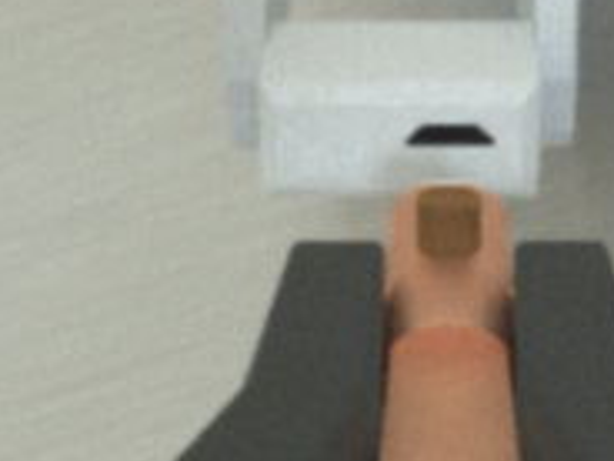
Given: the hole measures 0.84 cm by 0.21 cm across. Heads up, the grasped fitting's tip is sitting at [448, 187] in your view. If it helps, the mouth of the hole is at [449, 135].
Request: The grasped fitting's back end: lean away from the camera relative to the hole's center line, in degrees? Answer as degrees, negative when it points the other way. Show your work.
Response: Tip at [448, 187]
30 mm back along its center line: [449, 382]
If it were straight, that would be at [449, 382]
The difference has a component of 0.1 px away from the camera
At about 11.2 px/mm, that's 0.1 / 11.2 = 0.0 mm
Its back end leans asin(0.0 / 30) = 0° that way
Answer: 0
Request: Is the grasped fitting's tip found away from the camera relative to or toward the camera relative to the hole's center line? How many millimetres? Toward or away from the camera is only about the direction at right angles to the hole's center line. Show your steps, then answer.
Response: Tip at [448, 187], hole at [449, 135]
Gap along the axis ≈ 10.5 mm
Pushed straight in, it lands at [448, 133]
Its miss has a component of 1.3 px toward the camera
Scale that way ≈ 9.3 px/mm
Offset = 1.3 / 9.3 = 0.1 mm
Answer: Toward, 0.1 mm
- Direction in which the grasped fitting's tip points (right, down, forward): [0.00, -0.35, 0.94]
